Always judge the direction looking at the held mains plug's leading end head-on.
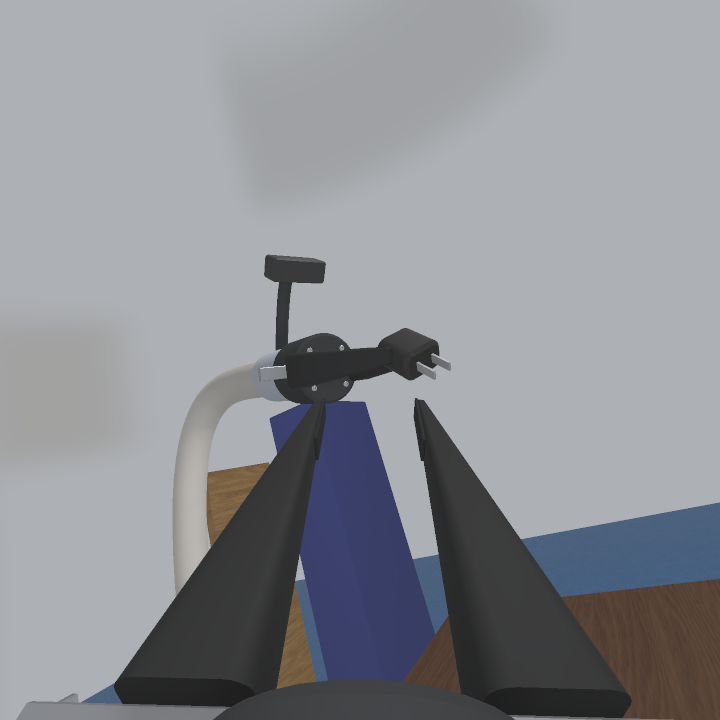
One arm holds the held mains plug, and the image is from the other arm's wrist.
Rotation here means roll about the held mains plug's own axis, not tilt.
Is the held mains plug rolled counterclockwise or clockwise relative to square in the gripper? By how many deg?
Counterclockwise, 22 deg

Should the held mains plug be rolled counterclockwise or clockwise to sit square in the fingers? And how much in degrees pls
Clockwise, 22 deg
